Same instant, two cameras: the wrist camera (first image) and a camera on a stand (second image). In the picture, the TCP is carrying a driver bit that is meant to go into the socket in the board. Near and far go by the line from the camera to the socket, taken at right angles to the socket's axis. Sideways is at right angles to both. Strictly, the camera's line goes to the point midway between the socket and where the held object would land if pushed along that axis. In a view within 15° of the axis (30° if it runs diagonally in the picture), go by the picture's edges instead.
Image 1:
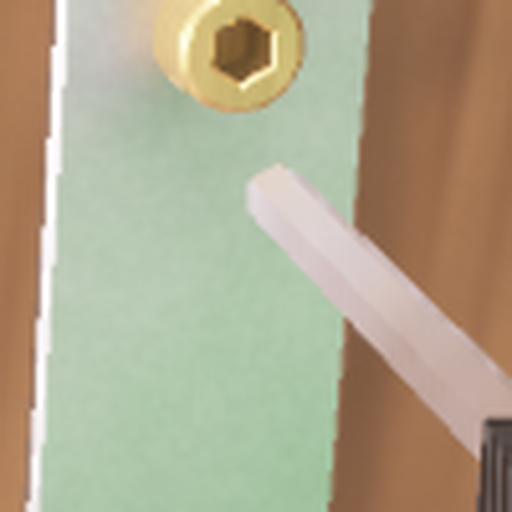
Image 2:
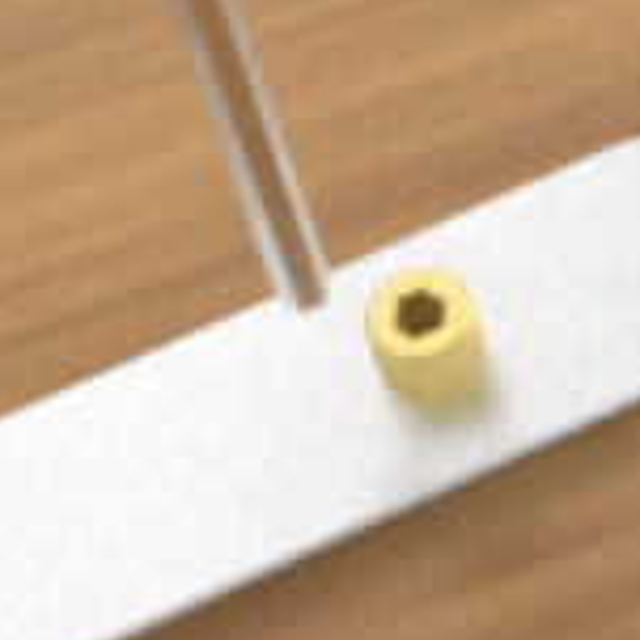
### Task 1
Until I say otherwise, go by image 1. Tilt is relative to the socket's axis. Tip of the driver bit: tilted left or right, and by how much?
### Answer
Right by 5.4°
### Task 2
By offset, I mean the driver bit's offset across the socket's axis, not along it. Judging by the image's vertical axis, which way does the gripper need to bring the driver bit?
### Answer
Up
